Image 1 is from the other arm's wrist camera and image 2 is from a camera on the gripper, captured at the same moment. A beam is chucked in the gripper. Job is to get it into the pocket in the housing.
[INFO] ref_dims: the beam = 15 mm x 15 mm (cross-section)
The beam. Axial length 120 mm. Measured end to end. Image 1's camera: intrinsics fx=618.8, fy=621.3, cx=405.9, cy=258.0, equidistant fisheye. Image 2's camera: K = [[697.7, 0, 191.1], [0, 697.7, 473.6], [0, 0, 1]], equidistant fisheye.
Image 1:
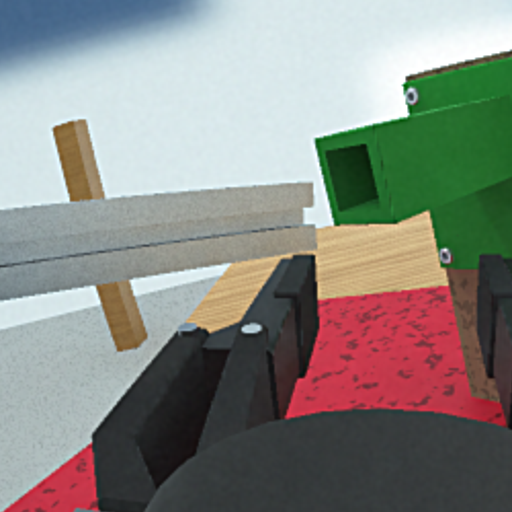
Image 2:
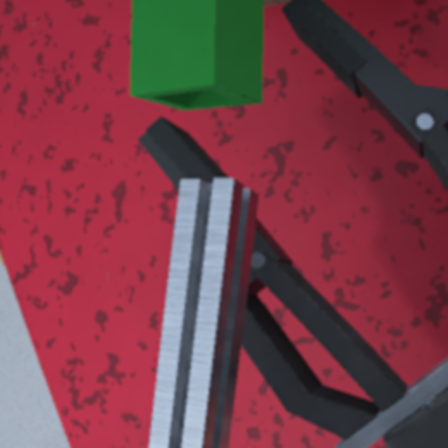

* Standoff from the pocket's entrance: 23.4 mm
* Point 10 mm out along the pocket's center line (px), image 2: (197, 136)
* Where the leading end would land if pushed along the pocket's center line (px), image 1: (368, 190)
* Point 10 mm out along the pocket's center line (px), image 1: (322, 188)
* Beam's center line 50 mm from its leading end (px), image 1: (83, 241)

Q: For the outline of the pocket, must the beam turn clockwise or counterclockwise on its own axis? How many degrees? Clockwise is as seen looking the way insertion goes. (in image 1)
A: Counterclockwise, 2.6°
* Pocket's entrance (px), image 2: (197, 99)

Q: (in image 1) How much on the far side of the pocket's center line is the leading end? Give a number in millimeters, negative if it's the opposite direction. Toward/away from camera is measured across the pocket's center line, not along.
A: -4.8

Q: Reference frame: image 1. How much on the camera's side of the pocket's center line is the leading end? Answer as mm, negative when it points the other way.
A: 4.8
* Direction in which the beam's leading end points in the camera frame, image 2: [0.12, -0.98, -0.17]
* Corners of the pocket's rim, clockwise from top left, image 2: (151, 97), (208, 89), (242, 102), (188, 107)
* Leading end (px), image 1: (295, 215)
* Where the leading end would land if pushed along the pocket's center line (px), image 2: (221, 99)
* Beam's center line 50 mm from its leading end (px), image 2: (197, 377)
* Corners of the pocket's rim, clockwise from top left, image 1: (324, 151), (366, 143), (381, 209), (339, 212)
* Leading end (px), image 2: (220, 186)

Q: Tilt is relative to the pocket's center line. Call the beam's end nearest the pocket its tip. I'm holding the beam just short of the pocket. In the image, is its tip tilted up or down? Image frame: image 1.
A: Down

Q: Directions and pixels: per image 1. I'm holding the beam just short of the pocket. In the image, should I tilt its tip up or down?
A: Up
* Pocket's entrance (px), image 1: (352, 179)

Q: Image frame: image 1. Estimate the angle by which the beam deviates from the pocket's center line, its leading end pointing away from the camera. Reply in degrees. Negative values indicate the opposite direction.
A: 1.4
